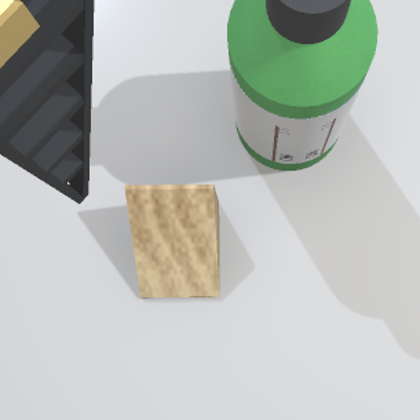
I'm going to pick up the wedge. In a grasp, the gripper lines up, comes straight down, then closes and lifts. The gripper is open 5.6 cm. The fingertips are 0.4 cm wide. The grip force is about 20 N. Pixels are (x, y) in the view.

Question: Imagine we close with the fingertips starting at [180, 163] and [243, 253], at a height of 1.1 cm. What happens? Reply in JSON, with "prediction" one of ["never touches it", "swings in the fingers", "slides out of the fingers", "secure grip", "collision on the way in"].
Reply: {"prediction": "slides out of the fingers"}
